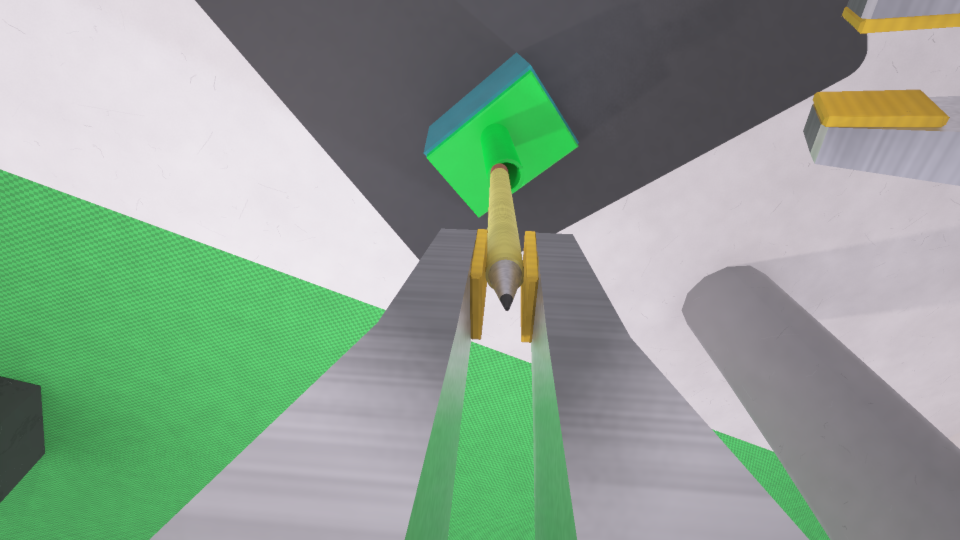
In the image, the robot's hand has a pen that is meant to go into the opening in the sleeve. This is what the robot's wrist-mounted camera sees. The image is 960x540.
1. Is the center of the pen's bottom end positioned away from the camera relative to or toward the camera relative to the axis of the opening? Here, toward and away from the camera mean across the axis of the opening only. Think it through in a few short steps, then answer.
Leading end at [499, 171], opening at [506, 177]
Gap along the axis ≈ 0.6 mm
Pushed straight in, it lands at [499, 171]
Its miss has a component of 7.5 px toward the camera
Scale that way ≈ 2.31 px/mm
Offset = 7.5 / 2.31 = 3.2 mm
Answer: toward
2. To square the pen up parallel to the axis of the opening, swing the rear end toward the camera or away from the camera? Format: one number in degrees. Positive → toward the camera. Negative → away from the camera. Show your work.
Leading end at [499, 171]
50 mm back along its center line: [501, 203]
If it were straight, that would be at [513, 231]
The difference has a component of 28.6 px toward the camera
At about 2.98 px/mm, that's 28.6 / 2.98 = 9.6 mm
Its rear end leans asin(9.6 / 50) = 11° that way, so its leading end points away from the camera
Answer: -11
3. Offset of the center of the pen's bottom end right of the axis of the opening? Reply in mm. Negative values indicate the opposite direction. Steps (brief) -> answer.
Leading end at [499, 171], opening at [506, 177]
Gap along the axis ≈ 0.6 mm
Pushed straight in, it lands at [499, 171]
Its miss has a component of 5.2 px left
Scale that way ≈ 2.44 px/mm
Offset = 5.2 / 2.44 = 2.1 mm
Answer: -2.1
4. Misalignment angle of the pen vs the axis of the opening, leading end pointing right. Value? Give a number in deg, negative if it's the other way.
2
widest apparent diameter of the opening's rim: 29 px
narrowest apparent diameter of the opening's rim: 27 px
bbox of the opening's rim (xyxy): [491, 162, 520, 190]
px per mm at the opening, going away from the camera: 2.3
